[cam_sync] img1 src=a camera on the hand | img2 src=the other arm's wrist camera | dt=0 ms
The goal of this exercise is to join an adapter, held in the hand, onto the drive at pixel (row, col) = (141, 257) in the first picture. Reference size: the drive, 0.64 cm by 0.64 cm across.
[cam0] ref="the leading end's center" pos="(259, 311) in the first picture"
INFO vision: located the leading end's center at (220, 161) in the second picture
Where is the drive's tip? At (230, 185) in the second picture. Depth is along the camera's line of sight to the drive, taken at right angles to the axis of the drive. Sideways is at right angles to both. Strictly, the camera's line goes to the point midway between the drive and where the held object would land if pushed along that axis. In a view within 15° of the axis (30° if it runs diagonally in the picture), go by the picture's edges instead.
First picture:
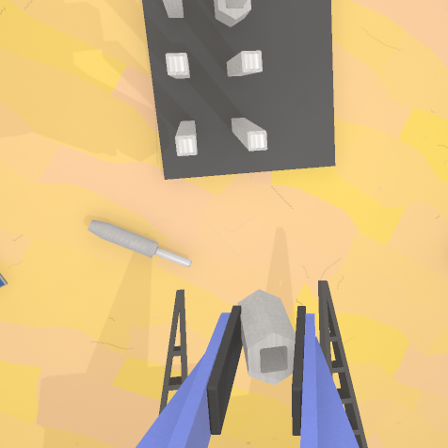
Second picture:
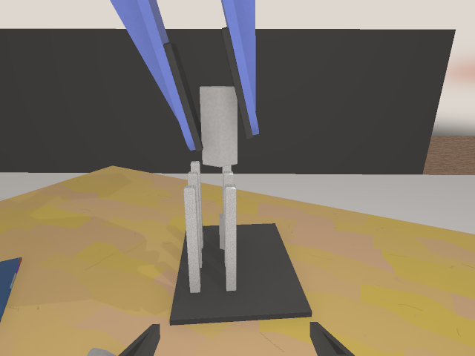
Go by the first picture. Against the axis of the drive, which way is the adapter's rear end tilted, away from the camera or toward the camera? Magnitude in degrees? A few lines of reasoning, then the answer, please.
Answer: If it were straight, the adapter would be seen about 27° from end-on
It's seen about 27° from end-on
Its rear end leans 27 - 27 = 0°
So: 0°
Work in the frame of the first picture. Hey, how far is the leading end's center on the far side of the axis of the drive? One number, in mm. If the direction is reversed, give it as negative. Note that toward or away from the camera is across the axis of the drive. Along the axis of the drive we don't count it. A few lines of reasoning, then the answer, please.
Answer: The first picture: leading end at (259, 311), drive at (257, 141)
The second picture: leading end at (220, 161), drive at (230, 185)
Let g be the gap along the axis, d the offset away from the first picture's camera, and s the offset to the right in the first picture
s ≈ -22.4 mm
In the first picture it looks 32.0 mm out along the axis: 0.16 g + 0.89 d + 0.42 s = 32.0
In the second picture it looks 9.0 mm out along the axis: 0.93 g - 0.33 d + 0.14 s = 9.0
Solving: g = 27.8 mm, d = 41.5 mm
So: +41.5
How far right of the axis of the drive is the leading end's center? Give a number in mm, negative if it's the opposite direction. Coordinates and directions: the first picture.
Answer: -22.4
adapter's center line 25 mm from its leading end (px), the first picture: (272, 355)
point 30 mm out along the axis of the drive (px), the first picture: (271, 153)
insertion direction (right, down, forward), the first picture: [-0.22, -0.26, 0.94]
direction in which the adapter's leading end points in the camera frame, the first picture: [-0.22, -0.26, 0.94]
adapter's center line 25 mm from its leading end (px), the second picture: (218, 92)
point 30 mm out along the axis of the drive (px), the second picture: (230, 132)
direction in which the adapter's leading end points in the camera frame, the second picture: [0.00, 0.94, 0.33]
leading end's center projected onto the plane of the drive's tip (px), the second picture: (221, 226)
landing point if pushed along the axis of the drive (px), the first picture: (249, 276)
